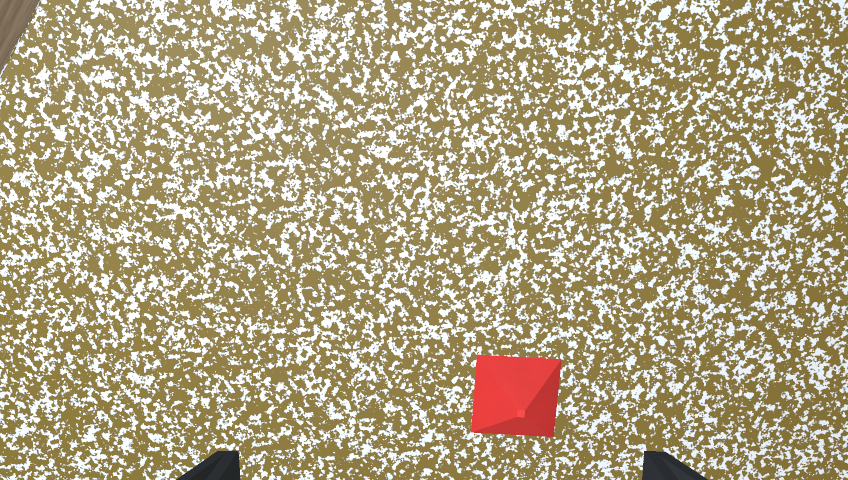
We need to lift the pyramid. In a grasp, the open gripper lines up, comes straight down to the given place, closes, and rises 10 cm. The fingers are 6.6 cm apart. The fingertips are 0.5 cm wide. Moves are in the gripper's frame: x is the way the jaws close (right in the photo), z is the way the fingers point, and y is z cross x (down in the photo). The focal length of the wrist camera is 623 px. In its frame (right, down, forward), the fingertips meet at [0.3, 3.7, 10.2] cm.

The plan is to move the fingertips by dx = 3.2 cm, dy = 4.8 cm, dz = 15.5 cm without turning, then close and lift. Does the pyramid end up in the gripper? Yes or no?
No

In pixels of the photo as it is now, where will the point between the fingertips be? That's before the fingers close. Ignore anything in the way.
[510, 365]

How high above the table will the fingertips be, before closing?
0.8 cm
